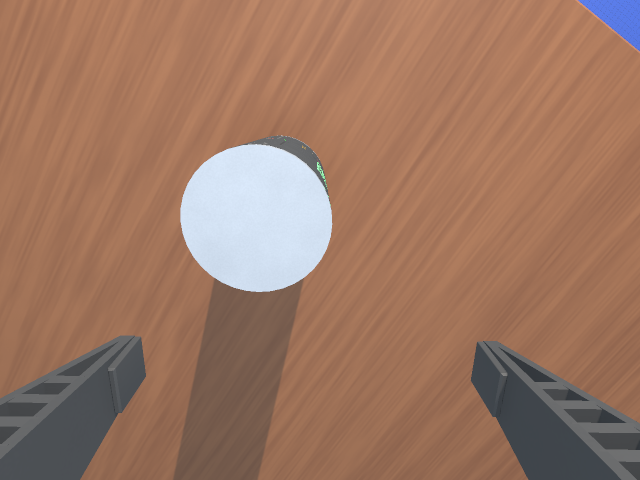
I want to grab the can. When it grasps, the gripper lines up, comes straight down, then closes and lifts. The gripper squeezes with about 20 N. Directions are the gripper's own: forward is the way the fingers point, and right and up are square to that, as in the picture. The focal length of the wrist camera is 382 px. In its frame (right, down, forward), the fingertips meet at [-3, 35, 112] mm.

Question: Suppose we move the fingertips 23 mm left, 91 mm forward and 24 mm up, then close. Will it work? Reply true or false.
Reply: true
